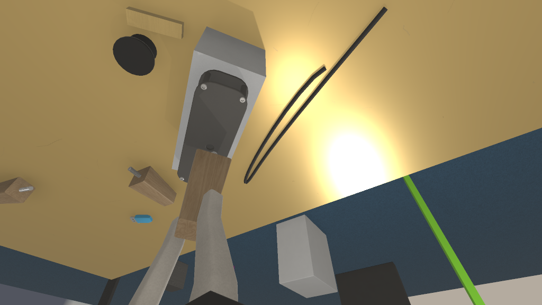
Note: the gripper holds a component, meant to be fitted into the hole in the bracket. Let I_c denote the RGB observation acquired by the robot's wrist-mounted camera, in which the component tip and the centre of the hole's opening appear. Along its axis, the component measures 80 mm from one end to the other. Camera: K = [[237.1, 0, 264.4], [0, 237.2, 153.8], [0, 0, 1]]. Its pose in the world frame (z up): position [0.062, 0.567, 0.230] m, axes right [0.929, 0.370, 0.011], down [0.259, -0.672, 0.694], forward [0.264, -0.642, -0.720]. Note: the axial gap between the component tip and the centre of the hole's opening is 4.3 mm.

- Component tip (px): (214, 154)
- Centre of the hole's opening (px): (209, 147)
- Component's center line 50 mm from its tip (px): (202, 195)
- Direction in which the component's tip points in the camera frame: [-0.01, -0.58, 0.81]
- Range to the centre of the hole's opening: 21.4 cm
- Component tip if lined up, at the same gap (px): (208, 150)

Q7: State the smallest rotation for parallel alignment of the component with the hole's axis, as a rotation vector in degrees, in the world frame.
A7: [8, 3, 0]

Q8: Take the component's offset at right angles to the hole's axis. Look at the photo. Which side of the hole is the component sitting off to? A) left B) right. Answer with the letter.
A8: B

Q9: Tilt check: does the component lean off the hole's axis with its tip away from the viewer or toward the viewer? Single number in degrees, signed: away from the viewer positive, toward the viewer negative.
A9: 8

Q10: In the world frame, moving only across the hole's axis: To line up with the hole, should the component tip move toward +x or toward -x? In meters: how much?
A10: -x, 0.0051 m

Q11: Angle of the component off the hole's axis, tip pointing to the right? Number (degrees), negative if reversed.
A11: 2

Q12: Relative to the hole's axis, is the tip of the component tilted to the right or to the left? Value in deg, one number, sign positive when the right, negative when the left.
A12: 2

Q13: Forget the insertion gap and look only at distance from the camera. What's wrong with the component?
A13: Too far from the camera.

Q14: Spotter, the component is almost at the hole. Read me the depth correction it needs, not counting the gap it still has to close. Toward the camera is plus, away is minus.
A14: +2.4 mm

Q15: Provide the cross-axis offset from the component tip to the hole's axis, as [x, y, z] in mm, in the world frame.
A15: [-5.1, 2.1, 0.0]

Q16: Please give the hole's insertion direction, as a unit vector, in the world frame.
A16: [0.00, 0.00, -1.00]
